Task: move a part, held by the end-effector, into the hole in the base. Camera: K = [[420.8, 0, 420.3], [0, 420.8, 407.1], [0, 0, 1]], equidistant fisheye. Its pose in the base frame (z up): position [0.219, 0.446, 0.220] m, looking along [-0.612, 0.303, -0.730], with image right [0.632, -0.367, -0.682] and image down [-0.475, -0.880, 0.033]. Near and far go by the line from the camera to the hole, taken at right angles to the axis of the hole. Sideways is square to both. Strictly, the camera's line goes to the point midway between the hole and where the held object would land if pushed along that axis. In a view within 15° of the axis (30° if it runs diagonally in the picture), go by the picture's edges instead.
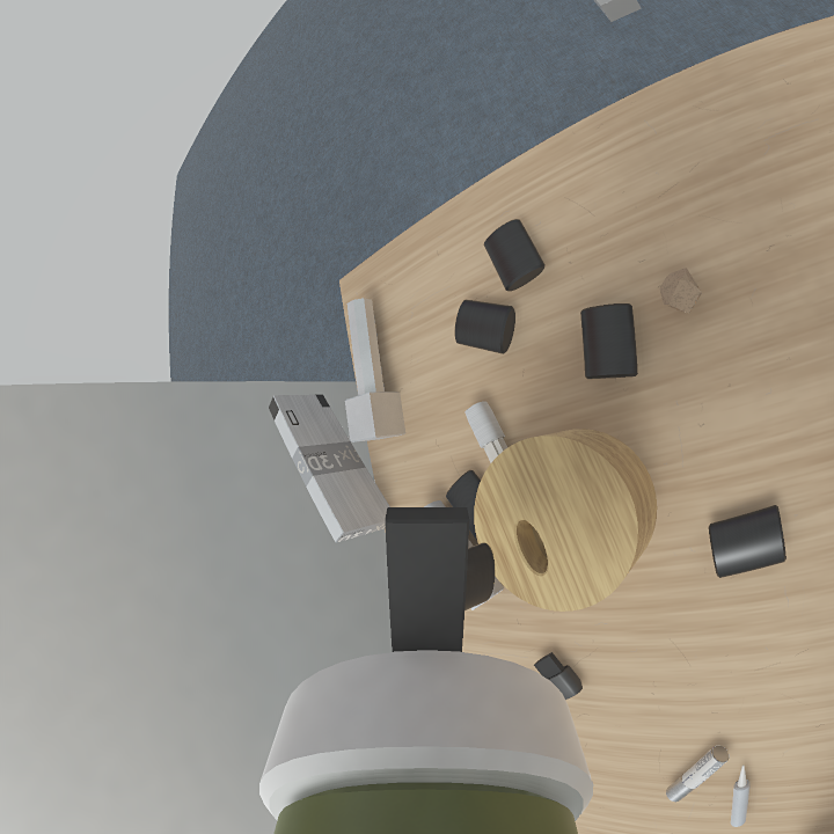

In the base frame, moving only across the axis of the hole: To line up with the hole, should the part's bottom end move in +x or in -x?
-x

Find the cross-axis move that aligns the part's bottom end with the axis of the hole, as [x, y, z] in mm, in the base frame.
[-4.0, -1.7, 0.0]

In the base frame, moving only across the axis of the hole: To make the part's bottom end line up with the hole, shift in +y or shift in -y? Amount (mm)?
-y, 1.7 mm

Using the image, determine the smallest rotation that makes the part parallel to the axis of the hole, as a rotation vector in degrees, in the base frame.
[3, 16, 0]

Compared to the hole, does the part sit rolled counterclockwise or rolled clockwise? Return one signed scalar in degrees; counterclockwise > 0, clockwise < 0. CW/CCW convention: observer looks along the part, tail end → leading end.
-37

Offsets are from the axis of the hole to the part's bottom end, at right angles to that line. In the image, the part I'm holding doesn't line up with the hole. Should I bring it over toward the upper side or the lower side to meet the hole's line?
lower

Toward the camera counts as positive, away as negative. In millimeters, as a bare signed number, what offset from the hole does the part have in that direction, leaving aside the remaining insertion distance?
4.3

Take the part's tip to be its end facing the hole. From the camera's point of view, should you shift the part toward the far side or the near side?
The far side

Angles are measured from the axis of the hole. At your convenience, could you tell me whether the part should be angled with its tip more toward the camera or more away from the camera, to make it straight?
Away

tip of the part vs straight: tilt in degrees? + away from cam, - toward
-16°

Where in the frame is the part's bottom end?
[486, 572]

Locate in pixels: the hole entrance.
[531, 547]

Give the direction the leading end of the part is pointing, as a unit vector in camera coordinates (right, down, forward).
[0.85, -0.12, 0.51]

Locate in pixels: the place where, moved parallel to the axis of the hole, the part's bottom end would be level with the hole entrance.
[536, 542]

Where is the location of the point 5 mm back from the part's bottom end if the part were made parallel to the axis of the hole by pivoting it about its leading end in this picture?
[479, 576]
